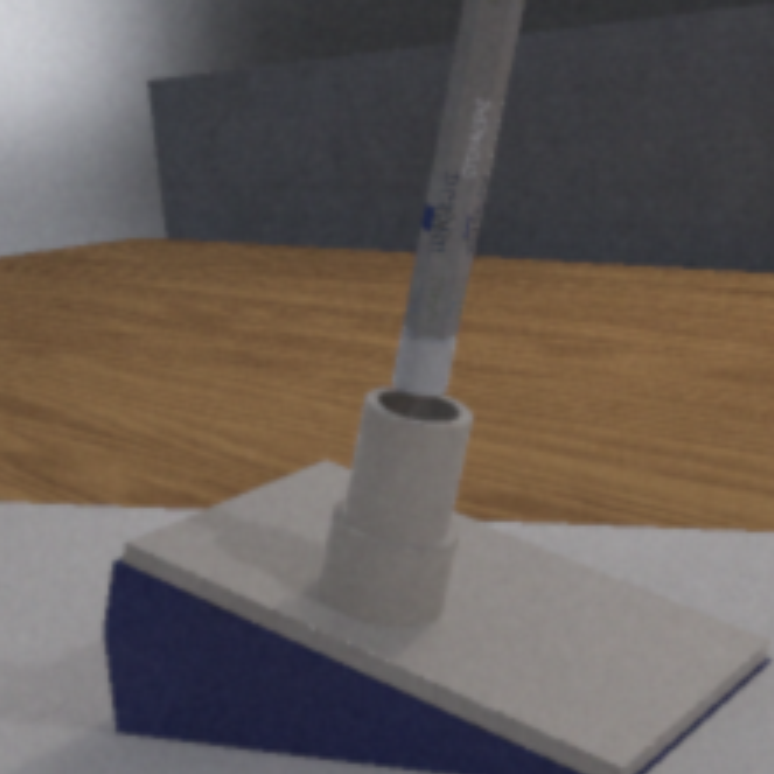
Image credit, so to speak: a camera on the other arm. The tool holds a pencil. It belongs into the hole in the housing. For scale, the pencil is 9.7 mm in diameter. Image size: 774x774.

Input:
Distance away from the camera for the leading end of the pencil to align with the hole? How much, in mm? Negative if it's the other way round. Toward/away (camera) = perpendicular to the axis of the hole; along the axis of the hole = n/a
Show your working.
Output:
Leading end at (418, 391), hole at (419, 405)
Gap along the axis ≈ 1.9 mm
Pushed straight in, it lands at (416, 401)
Its miss has a component of 3.7 px further from the camera
Scale that way ≈ 1.85 px/mm
Offset = 3.7 / 1.85 = 2.0 mm
Final answer: -2.0
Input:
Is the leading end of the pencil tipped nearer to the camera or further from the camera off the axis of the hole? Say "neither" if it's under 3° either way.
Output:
neither
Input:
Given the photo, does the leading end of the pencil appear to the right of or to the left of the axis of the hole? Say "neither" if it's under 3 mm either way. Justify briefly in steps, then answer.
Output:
Leading end at (418, 391), hole at (419, 405)
Gap along the axis ≈ 1.9 mm
Pushed straight in, it lands at (416, 401)
Its miss has a component of 4.0 px to the left
Scale that way ≈ 5.65 px/mm
Offset = 4.0 / 5.65 = 0.7 mm
Final answer: neither
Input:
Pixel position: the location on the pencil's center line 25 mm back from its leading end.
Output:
(444, 256)
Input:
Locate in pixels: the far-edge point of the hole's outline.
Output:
(422, 392)
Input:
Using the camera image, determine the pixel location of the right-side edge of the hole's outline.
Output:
(461, 414)
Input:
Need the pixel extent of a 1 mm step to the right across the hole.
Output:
5.7
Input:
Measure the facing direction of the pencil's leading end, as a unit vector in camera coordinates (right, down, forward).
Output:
[-0.18, 0.92, 0.34]
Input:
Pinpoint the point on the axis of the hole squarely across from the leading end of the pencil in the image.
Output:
(421, 395)
